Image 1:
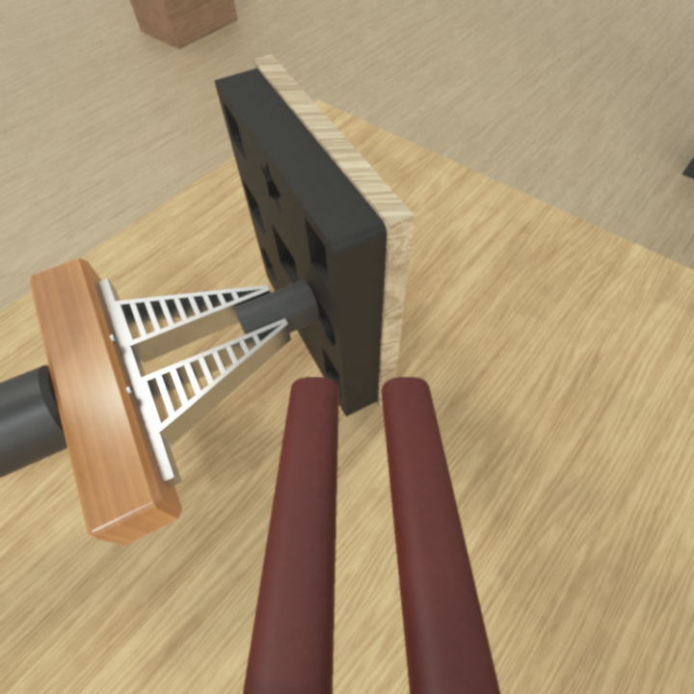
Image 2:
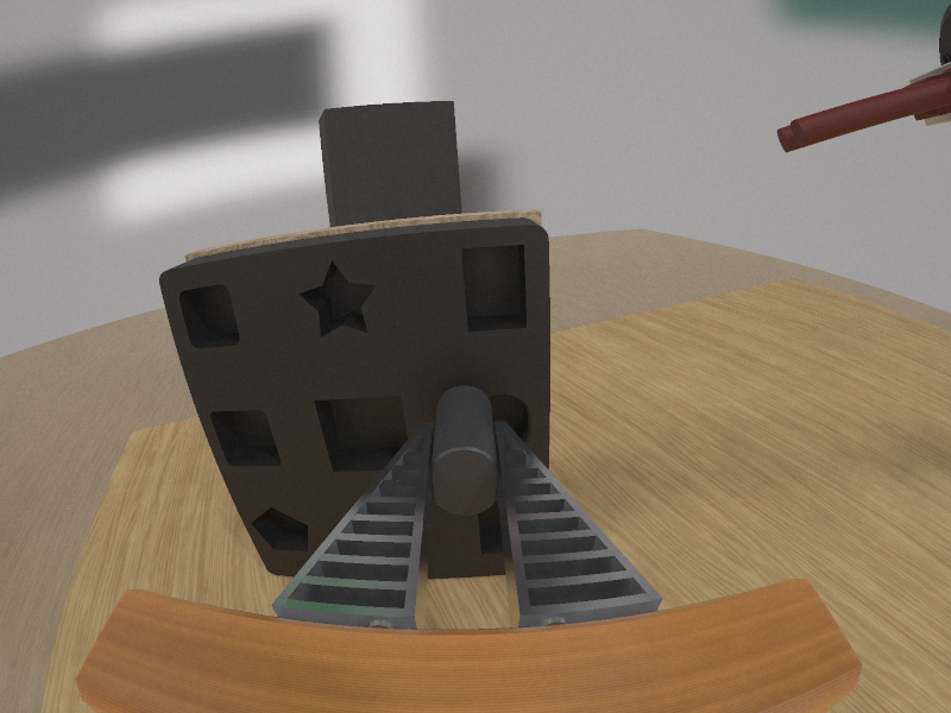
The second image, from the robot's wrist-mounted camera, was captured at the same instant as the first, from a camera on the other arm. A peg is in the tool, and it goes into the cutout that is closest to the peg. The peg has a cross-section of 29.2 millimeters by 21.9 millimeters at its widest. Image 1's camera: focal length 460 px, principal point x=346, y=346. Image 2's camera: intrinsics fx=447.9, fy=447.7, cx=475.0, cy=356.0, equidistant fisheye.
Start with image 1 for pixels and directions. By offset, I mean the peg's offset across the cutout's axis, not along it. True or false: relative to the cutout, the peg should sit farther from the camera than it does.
False
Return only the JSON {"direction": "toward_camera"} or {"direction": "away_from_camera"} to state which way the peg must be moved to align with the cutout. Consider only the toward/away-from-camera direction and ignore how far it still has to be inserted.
{"direction": "toward_camera"}
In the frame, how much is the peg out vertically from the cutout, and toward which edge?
16.9 mm, toward the top edge
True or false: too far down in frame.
False
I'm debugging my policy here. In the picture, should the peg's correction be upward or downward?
Downward
